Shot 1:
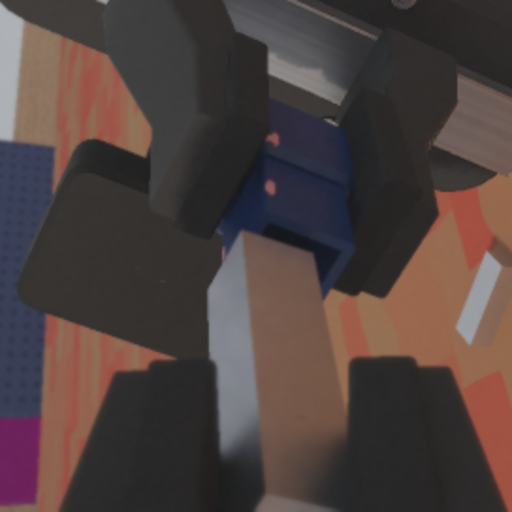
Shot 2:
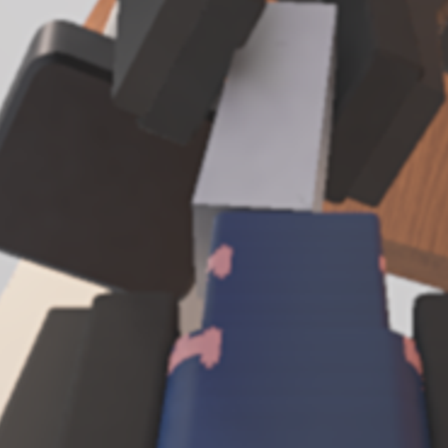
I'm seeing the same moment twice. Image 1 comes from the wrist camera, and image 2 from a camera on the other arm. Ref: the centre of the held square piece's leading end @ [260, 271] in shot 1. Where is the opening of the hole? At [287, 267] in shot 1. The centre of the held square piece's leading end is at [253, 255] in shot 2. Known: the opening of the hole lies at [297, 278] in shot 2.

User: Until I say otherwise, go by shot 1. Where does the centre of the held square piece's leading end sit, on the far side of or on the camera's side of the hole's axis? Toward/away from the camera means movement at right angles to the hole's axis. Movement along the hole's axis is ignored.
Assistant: Camera's side

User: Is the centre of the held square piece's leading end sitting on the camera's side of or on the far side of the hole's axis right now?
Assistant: Camera's side

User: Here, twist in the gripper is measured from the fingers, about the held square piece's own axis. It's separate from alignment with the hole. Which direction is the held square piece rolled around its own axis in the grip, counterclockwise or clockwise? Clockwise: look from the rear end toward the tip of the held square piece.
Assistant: Clockwise

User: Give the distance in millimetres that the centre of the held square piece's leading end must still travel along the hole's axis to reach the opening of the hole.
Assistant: 2.0 mm

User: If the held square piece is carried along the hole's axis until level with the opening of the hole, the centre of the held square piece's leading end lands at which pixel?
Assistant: [260, 259]

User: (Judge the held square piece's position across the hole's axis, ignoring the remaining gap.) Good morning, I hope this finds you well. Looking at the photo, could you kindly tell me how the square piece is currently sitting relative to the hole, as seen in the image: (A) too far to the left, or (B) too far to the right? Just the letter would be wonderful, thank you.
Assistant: A

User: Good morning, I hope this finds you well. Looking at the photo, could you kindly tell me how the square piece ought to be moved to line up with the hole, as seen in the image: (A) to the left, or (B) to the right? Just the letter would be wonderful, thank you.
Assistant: B

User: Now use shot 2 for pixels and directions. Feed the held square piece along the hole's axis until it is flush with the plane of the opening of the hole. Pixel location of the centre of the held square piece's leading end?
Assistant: [251, 276]

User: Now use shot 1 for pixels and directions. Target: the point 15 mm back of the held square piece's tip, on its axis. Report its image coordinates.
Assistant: [273, 387]

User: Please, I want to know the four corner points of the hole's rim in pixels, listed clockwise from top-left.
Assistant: [268, 222], [342, 250], [305, 311], [232, 284]

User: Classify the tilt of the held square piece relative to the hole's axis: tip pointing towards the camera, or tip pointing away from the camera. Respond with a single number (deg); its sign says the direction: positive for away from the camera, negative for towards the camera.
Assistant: -2.0

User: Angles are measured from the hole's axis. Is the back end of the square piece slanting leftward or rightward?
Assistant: It slants rightward.

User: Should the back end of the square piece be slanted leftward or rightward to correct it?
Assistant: It should be slanted leftward.

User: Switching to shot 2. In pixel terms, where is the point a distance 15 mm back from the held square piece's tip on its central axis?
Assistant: [276, 128]

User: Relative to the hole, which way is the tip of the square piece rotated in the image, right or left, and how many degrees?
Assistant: Left, 4.9 degrees
